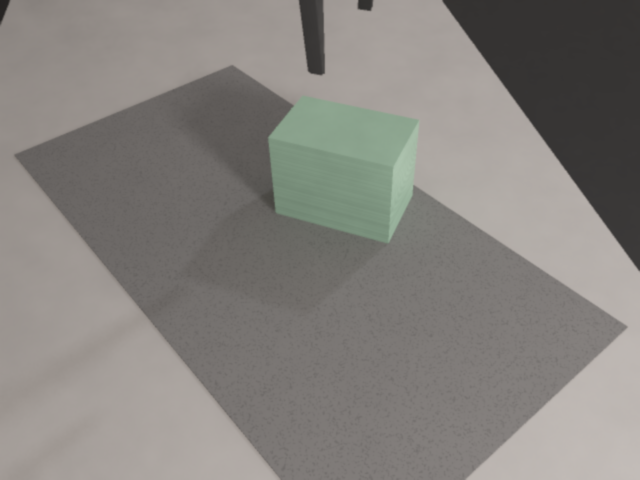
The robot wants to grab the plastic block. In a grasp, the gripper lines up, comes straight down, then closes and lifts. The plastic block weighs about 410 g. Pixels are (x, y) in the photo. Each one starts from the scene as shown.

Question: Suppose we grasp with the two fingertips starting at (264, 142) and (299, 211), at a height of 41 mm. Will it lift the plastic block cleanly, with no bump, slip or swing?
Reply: No.

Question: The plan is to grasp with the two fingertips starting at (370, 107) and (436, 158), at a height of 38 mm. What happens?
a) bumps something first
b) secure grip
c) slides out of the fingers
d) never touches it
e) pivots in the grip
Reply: d

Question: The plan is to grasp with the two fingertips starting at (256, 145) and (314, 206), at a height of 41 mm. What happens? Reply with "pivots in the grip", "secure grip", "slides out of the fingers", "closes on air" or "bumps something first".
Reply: slides out of the fingers

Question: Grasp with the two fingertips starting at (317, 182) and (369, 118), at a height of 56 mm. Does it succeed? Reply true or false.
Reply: true

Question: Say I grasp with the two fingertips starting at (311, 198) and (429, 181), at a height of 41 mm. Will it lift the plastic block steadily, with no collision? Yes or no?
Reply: No

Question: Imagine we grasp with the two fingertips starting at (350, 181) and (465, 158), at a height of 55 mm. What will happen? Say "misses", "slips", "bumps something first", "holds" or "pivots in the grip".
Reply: bumps something first

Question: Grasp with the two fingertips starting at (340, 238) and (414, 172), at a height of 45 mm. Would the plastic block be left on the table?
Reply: Yes

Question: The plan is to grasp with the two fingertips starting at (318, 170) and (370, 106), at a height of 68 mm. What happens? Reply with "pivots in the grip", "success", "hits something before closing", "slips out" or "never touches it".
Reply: success

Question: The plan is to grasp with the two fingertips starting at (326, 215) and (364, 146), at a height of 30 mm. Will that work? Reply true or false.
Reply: true

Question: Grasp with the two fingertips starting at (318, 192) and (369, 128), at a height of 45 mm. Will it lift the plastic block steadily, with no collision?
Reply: Yes
